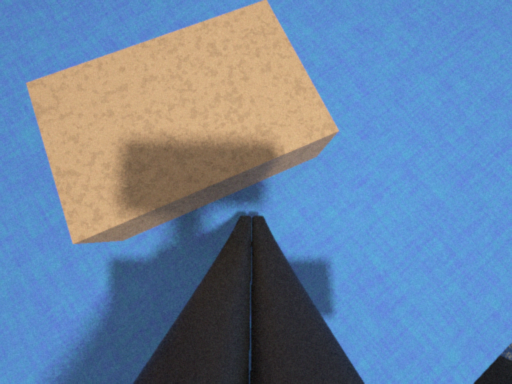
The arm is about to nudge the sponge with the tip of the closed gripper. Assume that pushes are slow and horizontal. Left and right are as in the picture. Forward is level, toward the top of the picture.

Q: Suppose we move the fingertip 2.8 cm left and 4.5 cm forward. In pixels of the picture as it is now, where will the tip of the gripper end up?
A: (196, 137)

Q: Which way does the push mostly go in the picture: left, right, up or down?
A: up

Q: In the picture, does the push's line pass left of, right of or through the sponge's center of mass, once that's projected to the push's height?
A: Through it

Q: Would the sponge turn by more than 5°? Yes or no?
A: No
